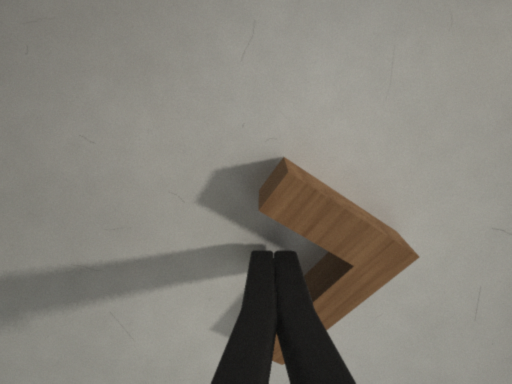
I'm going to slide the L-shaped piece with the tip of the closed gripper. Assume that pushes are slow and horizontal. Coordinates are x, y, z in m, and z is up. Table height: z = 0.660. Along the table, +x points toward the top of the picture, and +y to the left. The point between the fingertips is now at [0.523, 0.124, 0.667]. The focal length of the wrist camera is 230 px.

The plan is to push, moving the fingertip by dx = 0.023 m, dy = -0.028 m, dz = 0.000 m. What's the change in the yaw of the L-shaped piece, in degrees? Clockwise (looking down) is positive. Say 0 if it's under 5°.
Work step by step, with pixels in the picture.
The push goes from [273, 265] to [356, 214].
In the picture, it goes mostly right.
The center of mass is at [320, 271].
The push's line passes above the center of mass.
Pushing right, above the center of mass, turns it clockwise.
Answer: 20
